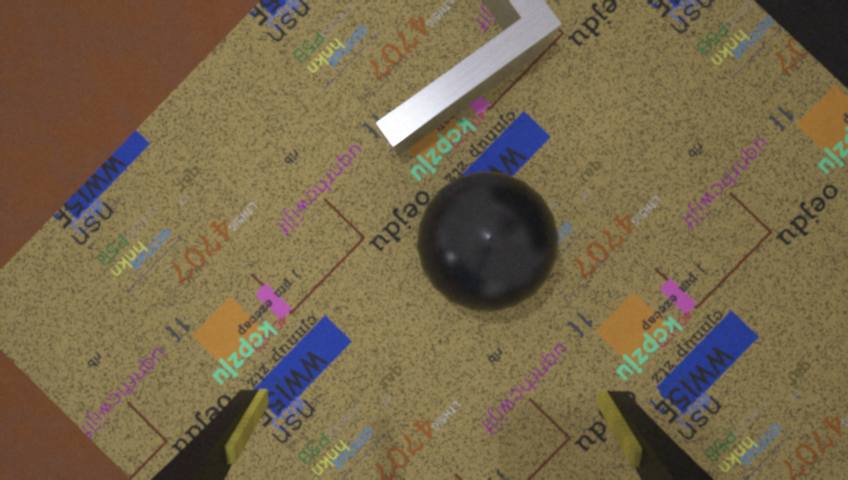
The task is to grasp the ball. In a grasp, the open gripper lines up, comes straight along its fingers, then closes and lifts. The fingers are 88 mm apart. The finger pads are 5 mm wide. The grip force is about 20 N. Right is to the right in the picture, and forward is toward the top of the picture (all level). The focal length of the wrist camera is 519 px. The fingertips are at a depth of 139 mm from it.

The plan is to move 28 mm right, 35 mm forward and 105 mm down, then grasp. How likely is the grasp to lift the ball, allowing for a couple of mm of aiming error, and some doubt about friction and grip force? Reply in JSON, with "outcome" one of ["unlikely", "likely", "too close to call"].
{"outcome": "unlikely"}
